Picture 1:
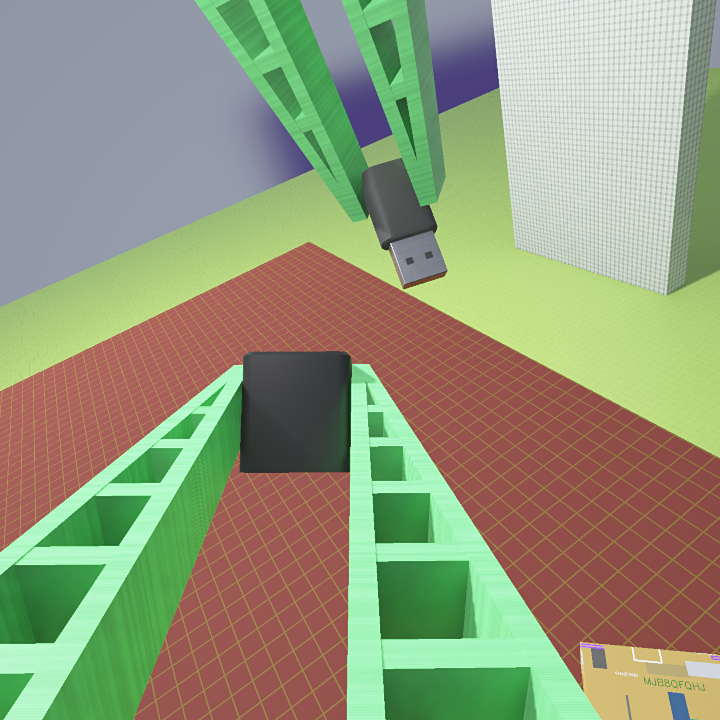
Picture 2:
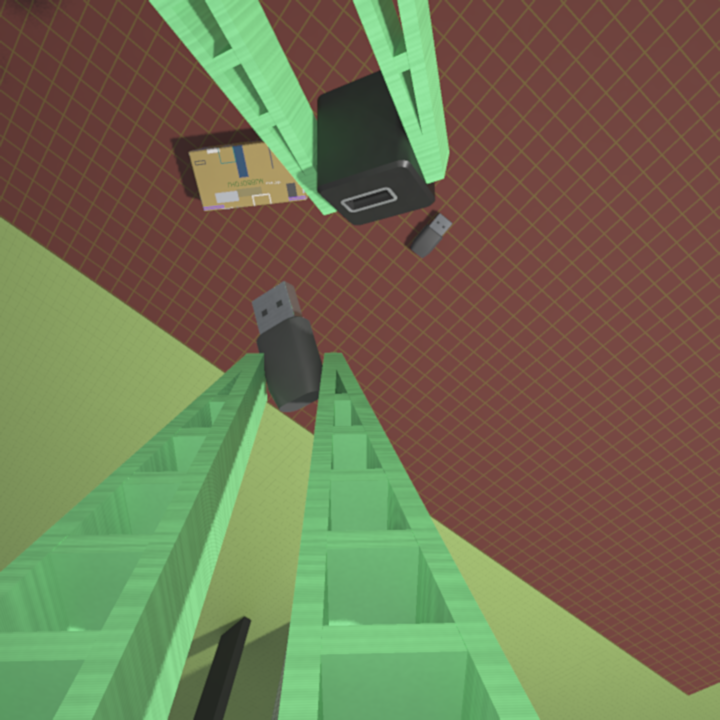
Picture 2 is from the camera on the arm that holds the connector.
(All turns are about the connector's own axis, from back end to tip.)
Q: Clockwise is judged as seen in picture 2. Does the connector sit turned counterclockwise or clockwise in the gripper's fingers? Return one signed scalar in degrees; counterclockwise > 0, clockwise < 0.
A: 31.9
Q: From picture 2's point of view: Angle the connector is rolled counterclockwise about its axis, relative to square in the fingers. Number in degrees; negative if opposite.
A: 31.9
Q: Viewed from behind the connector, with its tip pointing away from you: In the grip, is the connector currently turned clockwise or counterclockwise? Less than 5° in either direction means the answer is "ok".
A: counterclockwise
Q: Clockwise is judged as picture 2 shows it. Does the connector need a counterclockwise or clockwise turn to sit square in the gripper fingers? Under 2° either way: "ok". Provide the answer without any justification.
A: clockwise
